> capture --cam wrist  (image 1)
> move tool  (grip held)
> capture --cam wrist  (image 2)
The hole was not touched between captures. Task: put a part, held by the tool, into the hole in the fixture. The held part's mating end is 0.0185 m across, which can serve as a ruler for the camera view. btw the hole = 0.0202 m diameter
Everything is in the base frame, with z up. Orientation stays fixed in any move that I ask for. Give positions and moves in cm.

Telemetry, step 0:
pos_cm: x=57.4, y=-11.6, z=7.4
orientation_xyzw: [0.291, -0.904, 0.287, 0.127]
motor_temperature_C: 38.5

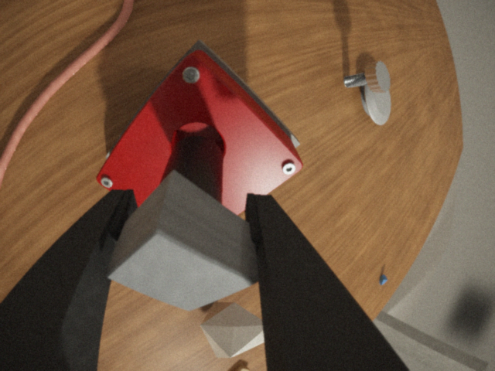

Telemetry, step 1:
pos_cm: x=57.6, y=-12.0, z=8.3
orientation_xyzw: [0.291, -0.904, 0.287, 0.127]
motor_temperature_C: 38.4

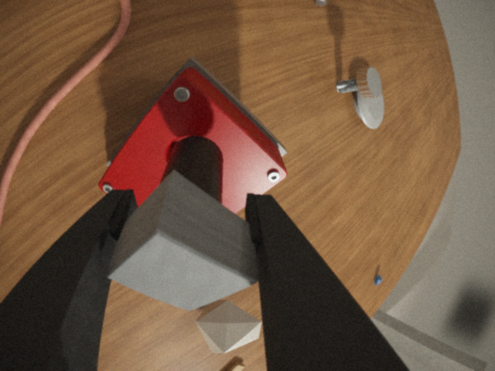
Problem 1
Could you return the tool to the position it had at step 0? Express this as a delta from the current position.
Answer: x=-0.2, y=0.4, z=-0.9
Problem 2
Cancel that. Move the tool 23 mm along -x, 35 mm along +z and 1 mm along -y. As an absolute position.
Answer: x=55.3, y=-12.1, z=11.8
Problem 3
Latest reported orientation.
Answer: [0.291, -0.904, 0.287, 0.127]
